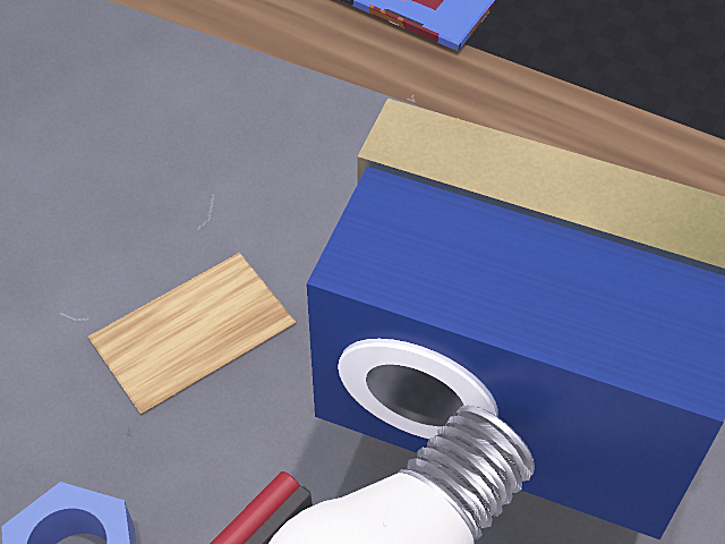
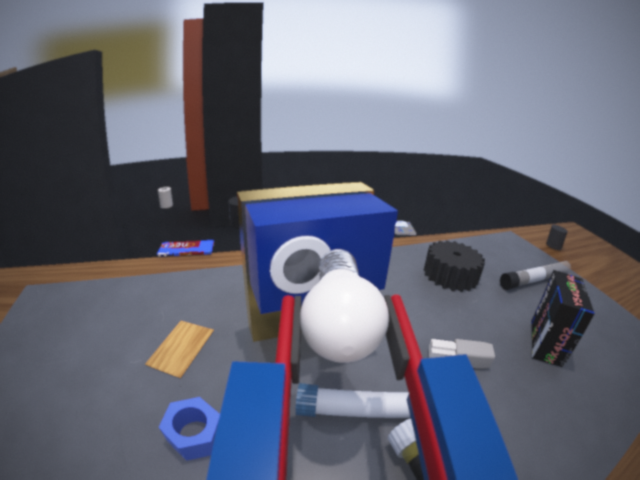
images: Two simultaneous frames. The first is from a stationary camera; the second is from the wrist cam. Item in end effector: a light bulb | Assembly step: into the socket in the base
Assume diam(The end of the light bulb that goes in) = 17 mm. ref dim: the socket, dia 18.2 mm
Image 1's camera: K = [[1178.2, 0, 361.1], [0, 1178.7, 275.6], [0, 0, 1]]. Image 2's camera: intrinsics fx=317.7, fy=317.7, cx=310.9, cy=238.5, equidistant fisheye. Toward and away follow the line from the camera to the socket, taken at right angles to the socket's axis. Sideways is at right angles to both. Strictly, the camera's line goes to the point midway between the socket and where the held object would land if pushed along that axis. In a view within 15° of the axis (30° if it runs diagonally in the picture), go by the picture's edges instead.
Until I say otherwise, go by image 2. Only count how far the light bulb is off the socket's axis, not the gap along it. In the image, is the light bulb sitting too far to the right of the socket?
Yes
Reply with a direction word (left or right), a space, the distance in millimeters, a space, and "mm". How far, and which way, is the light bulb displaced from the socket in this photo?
right 13.2 mm
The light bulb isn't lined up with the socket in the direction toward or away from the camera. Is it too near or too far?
Too far
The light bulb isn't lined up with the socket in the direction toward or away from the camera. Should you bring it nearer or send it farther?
Nearer
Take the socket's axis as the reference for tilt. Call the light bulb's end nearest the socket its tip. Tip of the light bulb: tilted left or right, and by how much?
Right by 17°
